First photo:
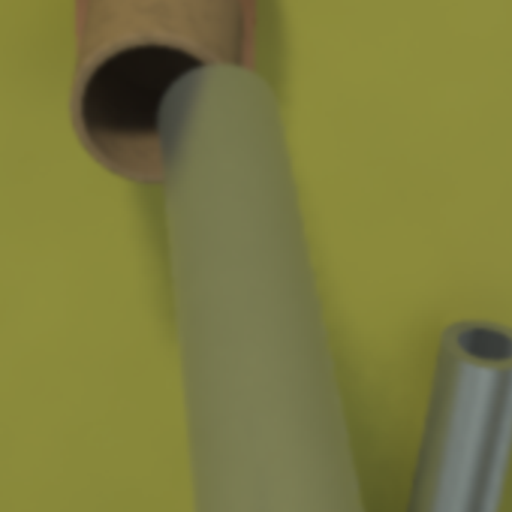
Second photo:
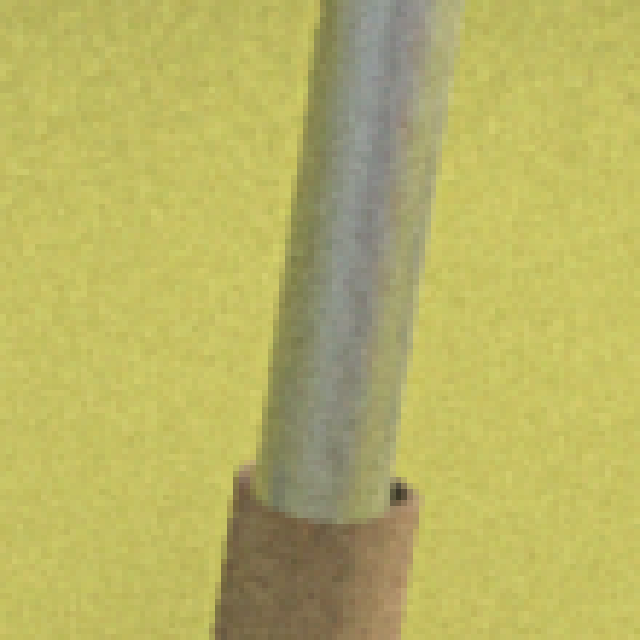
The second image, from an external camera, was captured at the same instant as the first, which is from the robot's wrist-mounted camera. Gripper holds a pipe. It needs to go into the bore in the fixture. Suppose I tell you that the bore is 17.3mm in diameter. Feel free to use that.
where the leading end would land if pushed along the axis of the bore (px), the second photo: (318, 502)

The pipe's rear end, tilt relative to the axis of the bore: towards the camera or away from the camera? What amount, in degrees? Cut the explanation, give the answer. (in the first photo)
towards, 0.6 deg
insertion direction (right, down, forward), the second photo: [-0.07, 0.95, 0.29]

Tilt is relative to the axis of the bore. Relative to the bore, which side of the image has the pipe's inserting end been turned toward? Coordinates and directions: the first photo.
Left
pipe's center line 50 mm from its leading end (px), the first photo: (254, 357)
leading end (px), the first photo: (219, 119)
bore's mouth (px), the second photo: (328, 483)
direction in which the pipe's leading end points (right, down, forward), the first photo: [-0.09, -0.54, 0.84]
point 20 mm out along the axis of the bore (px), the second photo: (353, 307)
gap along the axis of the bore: 0.8 mm
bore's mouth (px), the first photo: (154, 111)
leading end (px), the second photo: (319, 495)
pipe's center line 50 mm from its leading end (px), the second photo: (384, 50)
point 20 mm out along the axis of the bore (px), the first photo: (144, 195)
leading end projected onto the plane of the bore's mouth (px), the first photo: (219, 116)

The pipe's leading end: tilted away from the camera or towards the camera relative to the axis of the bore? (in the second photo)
away

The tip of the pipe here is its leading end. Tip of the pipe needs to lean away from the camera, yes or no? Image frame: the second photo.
No

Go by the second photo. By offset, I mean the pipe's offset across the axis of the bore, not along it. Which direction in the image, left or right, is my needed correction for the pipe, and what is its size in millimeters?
Right, 0.7 mm
